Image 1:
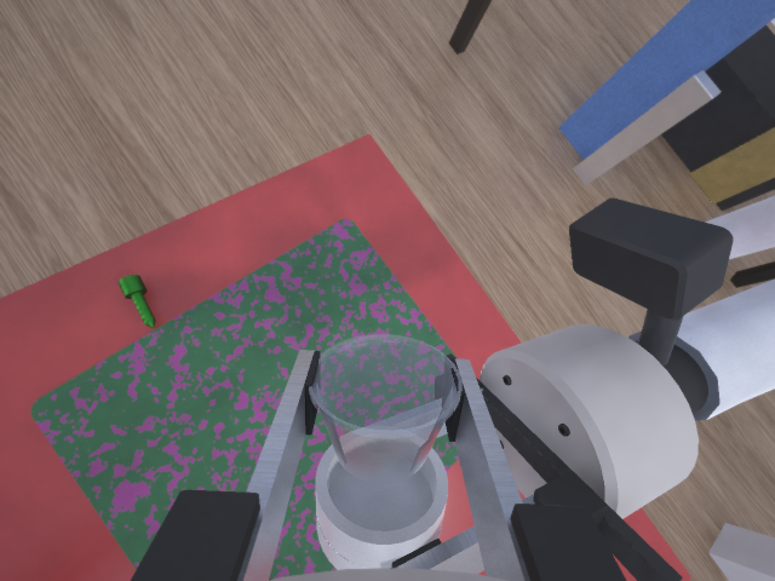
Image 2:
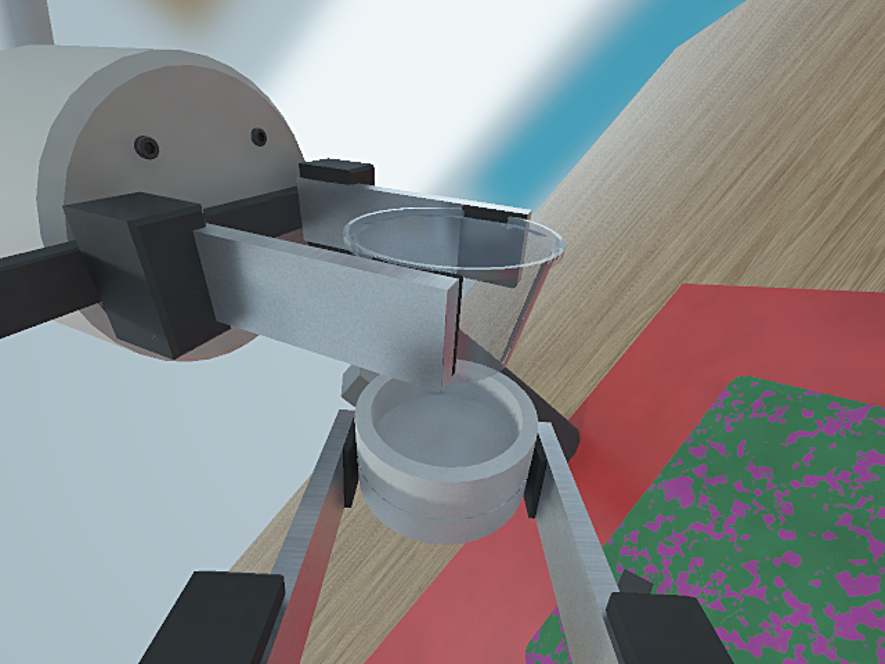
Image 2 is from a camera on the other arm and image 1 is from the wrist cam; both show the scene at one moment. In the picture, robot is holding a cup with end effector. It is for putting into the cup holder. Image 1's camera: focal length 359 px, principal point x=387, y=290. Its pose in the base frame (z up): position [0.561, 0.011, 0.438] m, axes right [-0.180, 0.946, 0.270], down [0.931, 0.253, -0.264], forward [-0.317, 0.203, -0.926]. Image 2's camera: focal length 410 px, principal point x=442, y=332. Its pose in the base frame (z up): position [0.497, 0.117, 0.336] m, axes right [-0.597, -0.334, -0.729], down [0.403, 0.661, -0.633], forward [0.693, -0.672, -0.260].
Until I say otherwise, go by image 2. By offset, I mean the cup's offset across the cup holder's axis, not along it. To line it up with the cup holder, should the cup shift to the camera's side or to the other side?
the camera's side
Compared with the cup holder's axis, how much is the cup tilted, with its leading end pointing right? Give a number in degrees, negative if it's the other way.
0
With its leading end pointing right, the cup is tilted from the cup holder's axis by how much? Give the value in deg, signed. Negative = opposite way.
0
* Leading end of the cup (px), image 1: x=381, y=441
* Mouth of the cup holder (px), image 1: x=382, y=475
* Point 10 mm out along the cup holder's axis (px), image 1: x=383, y=456
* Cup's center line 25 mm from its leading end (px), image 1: x=384, y=385
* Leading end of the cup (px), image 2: x=446, y=345
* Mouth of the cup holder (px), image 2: x=446, y=408
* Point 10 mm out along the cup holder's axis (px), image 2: x=449, y=379
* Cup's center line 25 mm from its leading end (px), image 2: x=453, y=251
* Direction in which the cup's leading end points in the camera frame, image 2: [-0.06, 0.87, 0.48]
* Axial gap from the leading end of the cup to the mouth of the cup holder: 19 mm
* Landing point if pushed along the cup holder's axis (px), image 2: x=442, y=403
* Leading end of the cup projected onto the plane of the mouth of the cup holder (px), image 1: x=378, y=479
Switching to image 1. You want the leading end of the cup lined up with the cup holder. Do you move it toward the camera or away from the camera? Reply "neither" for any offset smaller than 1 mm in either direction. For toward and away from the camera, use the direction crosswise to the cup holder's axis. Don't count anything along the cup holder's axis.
Away
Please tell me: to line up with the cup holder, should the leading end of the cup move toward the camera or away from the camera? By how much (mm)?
Away, 2 mm
